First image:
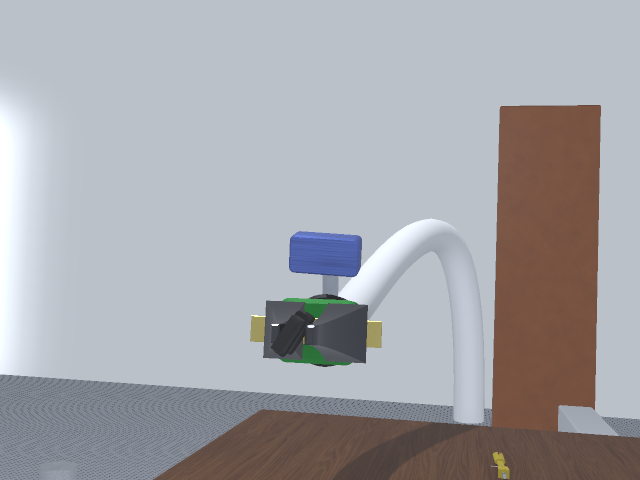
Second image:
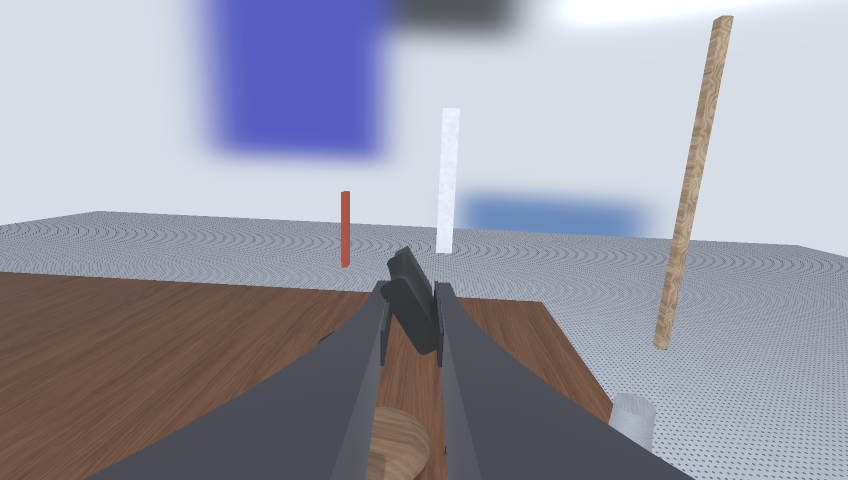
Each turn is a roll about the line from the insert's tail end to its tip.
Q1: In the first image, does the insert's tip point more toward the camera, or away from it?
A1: Toward
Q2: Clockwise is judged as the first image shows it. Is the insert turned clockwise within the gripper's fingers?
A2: Yes
